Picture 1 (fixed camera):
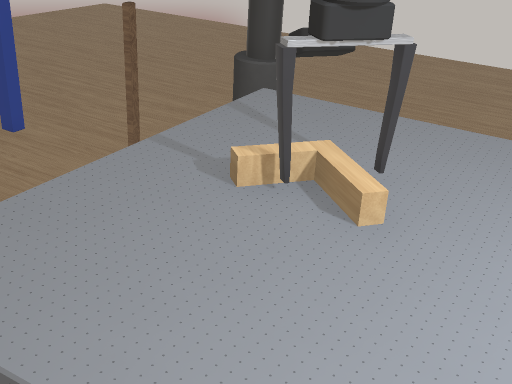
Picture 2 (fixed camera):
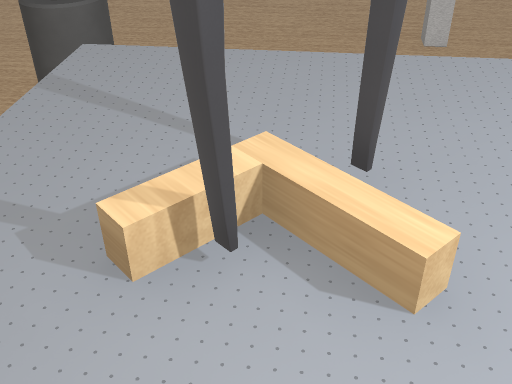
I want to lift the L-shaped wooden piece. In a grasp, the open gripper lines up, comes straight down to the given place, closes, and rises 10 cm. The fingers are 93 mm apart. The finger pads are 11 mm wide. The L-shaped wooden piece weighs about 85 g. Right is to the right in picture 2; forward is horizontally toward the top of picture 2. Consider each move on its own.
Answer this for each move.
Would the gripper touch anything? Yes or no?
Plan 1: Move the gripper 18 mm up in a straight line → No
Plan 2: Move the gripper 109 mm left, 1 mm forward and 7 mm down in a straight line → Yes
